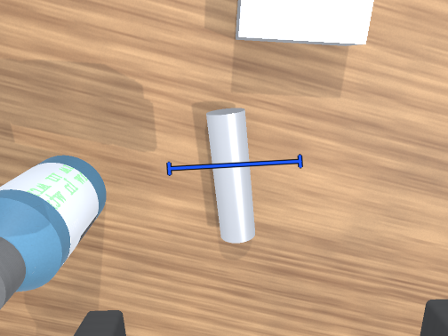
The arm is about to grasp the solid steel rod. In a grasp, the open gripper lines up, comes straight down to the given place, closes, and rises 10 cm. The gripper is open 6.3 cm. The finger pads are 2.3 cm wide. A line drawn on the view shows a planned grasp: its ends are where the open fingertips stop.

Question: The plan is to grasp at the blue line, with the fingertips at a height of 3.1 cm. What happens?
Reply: The fingers miss it, and close on air.
